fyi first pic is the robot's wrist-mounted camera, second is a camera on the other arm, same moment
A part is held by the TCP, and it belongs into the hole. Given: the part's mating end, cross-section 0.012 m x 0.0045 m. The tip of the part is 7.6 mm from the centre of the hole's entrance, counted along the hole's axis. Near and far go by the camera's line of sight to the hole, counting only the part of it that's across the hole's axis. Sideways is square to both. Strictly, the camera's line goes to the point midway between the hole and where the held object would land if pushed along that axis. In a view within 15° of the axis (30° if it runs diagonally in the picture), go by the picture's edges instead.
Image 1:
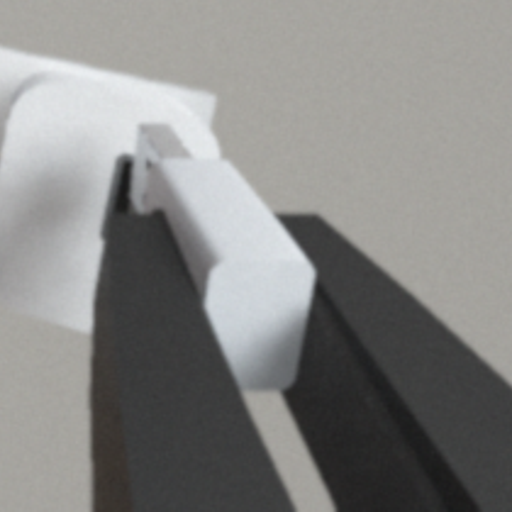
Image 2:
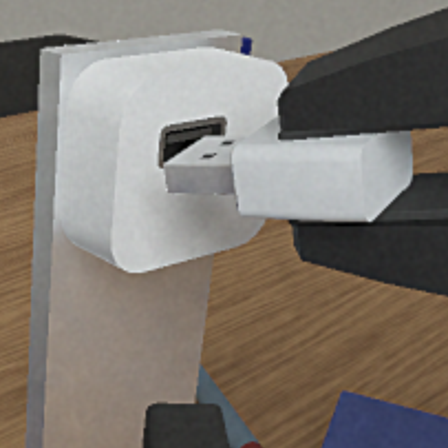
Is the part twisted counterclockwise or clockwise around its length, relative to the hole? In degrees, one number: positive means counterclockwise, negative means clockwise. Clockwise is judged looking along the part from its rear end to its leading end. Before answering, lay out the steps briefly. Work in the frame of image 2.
Across its leading end, its midline runs from (183, 149) to (188, 178)
Matched to the hole, that would run from (185, 149) to (186, 179)
So it's rolled about 10° counterclockwise
Answer: +10
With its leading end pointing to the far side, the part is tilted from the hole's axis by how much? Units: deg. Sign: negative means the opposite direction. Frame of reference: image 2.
-9
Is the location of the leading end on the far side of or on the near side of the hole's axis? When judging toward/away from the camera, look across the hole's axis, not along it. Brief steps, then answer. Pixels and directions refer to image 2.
Image 2: leading end at (185, 164), hole at (192, 142)
Image 1: leading end at (149, 160), hole at (130, 202)
Let g be the gap along the axis, d the offset away from image 2's camera, and s the offset downward in image 2
s ≈ 3.5 mm
In image 2 it looks 0.2 mm out along the axis: 0.74 g + 0.68 d - 0.01 s = 0.2
In image 1 it looks 4.8 mm across the axis (right is positive): -0.84 d - 0.54 s = 4.8
Solving: g = 7.6 mm, d = -8.0 mm
Answer: Near side
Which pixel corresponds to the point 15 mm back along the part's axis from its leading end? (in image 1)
(192, 229)
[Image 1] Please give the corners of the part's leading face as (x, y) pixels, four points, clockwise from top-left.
(137, 122), (169, 122), (161, 197), (129, 197)
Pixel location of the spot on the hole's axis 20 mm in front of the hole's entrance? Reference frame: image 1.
(156, 257)
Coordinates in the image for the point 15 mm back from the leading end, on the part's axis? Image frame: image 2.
(279, 164)
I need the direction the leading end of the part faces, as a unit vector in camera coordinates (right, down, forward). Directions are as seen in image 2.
[-0.73, -0.12, 0.68]
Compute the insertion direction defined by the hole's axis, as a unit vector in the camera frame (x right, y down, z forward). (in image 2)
[-0.55, -0.38, 0.74]
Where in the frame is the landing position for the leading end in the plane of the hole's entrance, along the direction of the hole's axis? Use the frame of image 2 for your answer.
(151, 151)
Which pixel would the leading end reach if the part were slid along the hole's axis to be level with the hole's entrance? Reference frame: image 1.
(140, 146)
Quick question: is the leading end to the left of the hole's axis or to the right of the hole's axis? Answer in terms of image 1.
Right
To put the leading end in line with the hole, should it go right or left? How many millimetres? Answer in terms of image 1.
5.3 mm left
